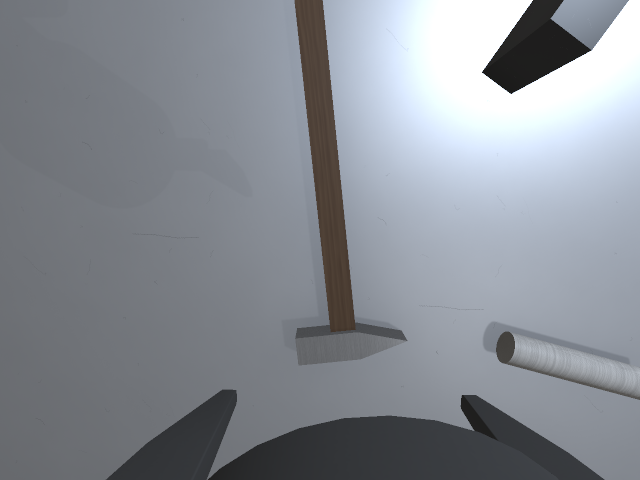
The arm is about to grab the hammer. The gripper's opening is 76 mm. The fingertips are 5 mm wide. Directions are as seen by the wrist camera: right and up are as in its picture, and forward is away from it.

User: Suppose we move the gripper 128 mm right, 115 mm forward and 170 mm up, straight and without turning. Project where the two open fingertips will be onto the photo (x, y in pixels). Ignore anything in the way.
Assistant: (471, 62) and (587, 64)

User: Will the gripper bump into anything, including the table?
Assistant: No
